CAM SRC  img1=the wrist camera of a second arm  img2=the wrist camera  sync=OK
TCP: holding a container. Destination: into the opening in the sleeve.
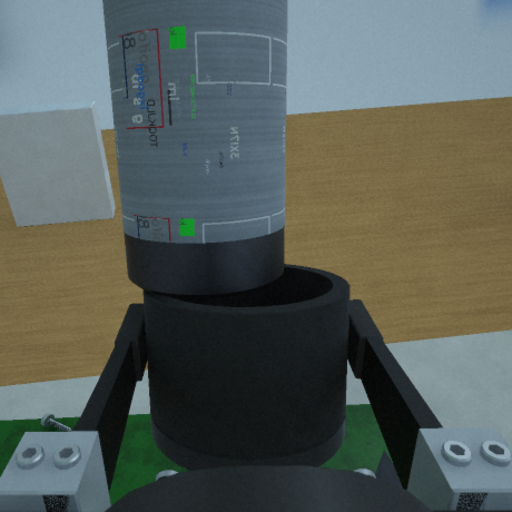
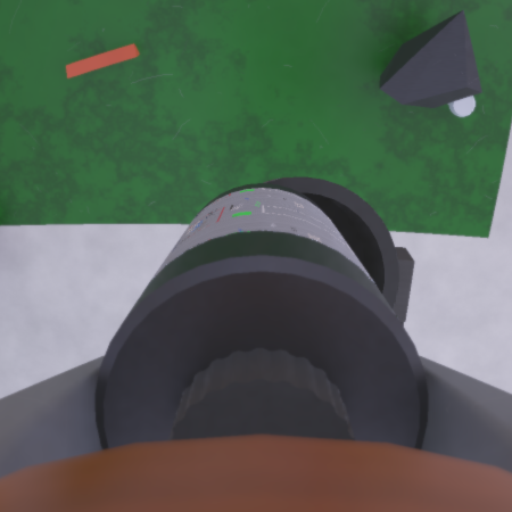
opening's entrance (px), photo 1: (245, 282)
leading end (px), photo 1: (206, 273)
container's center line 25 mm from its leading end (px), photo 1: (203, 205)
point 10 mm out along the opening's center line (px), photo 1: (244, 254)
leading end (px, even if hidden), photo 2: (261, 263)
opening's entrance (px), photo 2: (300, 278)
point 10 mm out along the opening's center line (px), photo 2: (302, 282)
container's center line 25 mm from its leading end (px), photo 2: (261, 280)
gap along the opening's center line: 2.4 mm
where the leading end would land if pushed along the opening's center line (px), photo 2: (261, 262)
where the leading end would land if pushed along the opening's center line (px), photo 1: (206, 279)
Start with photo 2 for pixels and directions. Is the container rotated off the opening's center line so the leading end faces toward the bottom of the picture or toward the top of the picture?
up
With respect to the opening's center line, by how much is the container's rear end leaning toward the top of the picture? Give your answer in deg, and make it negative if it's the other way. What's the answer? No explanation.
-5
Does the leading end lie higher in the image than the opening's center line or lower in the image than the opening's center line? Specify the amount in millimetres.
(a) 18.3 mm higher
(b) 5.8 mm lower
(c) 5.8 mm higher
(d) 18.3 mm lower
c
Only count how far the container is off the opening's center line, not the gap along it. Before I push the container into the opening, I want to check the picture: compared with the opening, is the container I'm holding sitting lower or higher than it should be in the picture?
higher
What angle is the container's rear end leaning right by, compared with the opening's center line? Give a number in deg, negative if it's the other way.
0
